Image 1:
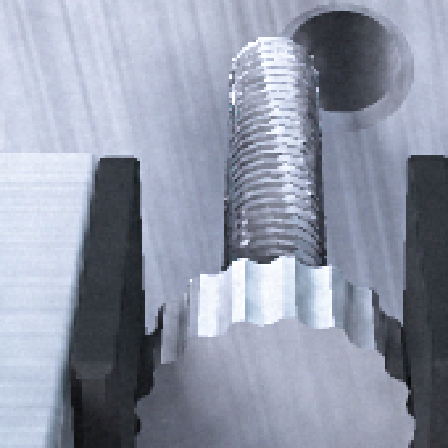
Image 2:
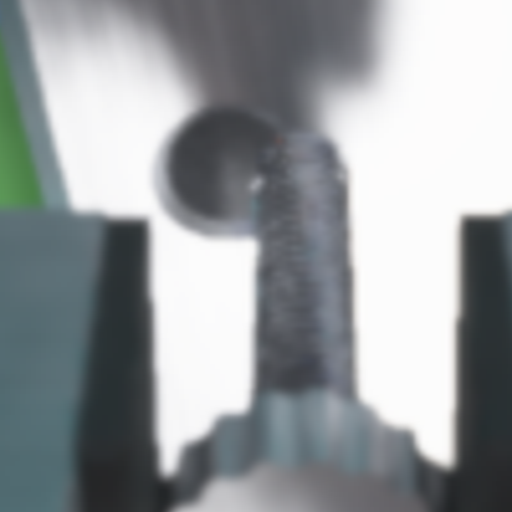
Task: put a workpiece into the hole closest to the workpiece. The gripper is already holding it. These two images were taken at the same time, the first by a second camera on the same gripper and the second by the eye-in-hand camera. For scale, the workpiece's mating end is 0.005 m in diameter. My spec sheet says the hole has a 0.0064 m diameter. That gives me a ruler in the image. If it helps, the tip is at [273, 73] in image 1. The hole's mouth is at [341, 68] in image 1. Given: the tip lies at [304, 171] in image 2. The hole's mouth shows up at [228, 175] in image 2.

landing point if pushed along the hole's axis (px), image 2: [303, 168]
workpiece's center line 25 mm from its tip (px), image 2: [305, 472]
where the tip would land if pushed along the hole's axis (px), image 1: [273, 71]
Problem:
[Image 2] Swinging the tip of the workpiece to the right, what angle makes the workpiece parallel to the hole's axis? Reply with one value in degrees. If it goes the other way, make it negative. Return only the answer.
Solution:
-2
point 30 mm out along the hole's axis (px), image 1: [333, 395]
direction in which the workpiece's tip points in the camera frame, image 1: [-0.01, -0.44, 0.90]
